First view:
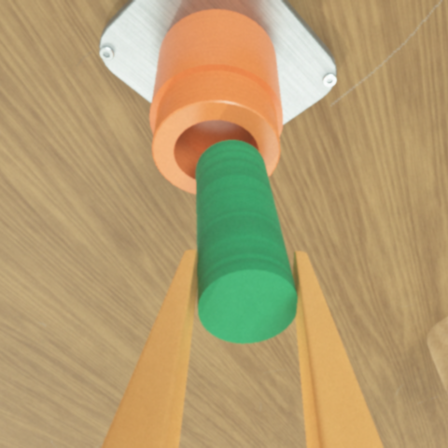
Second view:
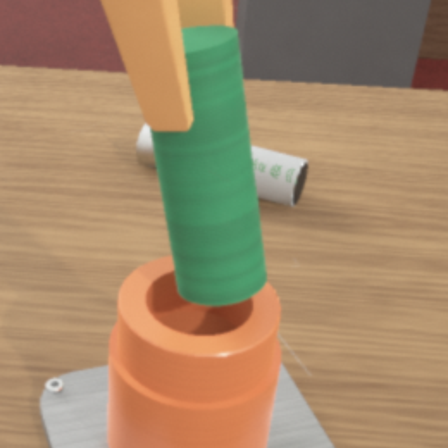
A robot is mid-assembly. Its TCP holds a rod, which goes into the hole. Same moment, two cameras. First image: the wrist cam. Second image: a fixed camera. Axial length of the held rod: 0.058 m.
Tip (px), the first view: (230, 172)
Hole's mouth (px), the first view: (216, 154)
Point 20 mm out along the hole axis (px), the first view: (215, 203)
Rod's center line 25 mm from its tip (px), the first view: (236, 219)
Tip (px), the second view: (222, 282)
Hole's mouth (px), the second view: (199, 300)
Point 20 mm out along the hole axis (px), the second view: (205, 230)
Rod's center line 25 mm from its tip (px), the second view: (207, 185)
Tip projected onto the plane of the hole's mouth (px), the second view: (220, 295)
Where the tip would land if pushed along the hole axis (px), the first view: (230, 163)
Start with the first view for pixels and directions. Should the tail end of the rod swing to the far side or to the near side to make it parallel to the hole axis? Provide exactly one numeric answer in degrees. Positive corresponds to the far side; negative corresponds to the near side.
14.6
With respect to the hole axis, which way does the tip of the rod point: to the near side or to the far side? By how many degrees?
14.6 degrees to the far side
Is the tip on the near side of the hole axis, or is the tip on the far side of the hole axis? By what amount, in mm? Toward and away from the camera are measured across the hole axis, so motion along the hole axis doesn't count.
4 mm to the far side
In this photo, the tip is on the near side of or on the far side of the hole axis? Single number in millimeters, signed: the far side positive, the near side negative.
4
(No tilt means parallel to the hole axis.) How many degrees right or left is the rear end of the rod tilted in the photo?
2.9° right.
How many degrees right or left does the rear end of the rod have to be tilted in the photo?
2.9° left.
